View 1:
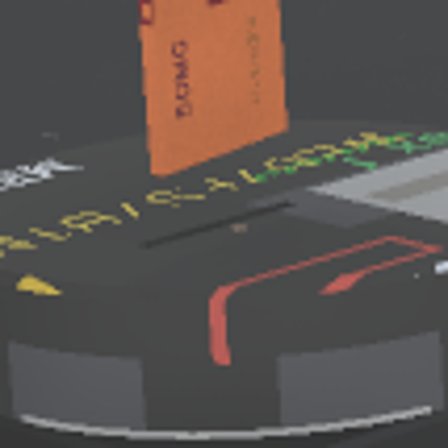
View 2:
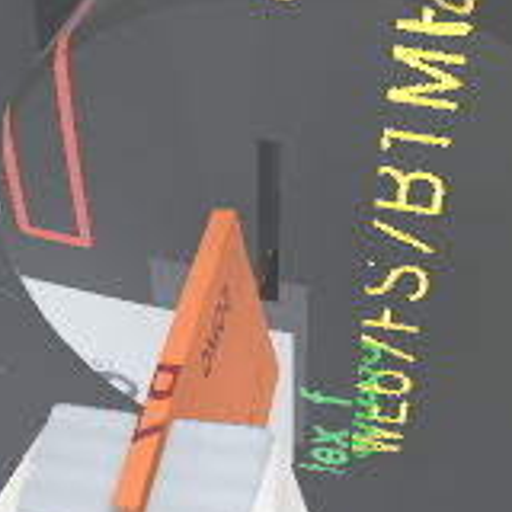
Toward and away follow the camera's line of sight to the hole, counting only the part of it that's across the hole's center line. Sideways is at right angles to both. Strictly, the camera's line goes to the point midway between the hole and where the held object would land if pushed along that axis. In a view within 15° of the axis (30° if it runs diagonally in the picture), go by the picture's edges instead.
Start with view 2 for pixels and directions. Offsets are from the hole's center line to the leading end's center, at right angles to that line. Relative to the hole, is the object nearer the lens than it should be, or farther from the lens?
Farther
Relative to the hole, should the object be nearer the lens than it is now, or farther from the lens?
Nearer
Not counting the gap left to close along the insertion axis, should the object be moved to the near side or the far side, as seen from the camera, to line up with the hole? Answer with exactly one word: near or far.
near
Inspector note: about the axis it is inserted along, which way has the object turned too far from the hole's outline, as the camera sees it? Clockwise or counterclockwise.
counterclockwise
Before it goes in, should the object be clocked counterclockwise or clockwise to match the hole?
clockwise
